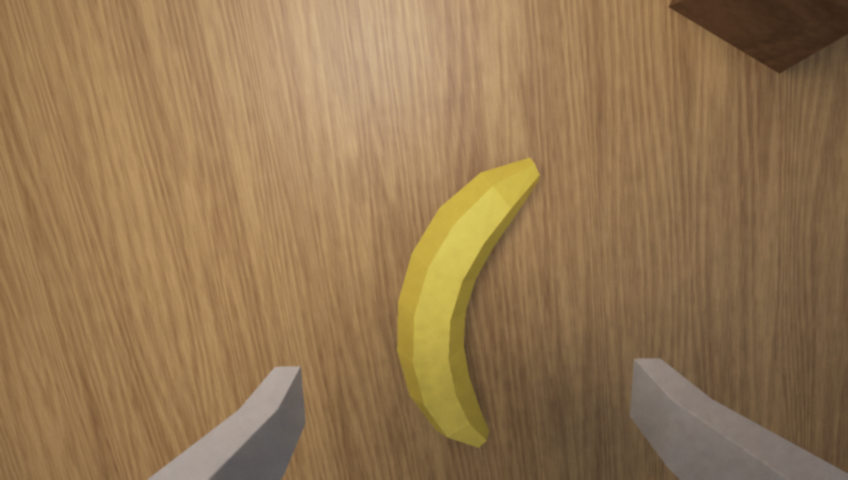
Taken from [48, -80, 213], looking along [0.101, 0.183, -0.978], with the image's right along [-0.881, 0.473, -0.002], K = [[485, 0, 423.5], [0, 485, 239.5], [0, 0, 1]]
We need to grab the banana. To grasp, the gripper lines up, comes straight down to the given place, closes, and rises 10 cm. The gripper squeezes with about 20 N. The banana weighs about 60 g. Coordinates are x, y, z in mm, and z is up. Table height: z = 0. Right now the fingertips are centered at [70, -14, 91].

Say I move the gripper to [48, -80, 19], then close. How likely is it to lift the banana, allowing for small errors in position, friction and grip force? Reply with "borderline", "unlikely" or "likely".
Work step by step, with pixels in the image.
Open fingertips: [308, 139] and [541, 133]
Their height above the table: 19 mm
Way in: clear.
Between the pads: nothing. They close 11 mm to the side of it.
Answer: unlikely

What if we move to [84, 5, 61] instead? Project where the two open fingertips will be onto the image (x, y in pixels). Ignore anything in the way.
[318, 412] and [580, 406]

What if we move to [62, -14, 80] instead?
[336, 364] and [643, 357]

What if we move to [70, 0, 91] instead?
[328, 434] and [651, 427]

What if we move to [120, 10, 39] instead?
[258, 430] and [486, 425]

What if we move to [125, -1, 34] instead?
[239, 404] and [462, 399]

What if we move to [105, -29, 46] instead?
[232, 339] and [478, 333]

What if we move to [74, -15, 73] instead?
[307, 368] and [598, 361]
